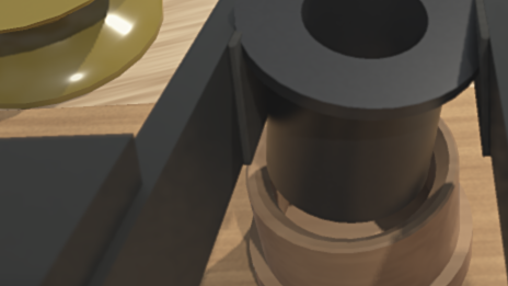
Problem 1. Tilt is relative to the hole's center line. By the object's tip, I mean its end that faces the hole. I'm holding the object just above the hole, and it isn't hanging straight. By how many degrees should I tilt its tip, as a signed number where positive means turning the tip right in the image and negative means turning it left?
9°
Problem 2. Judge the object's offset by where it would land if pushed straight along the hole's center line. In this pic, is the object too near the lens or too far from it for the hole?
Too near
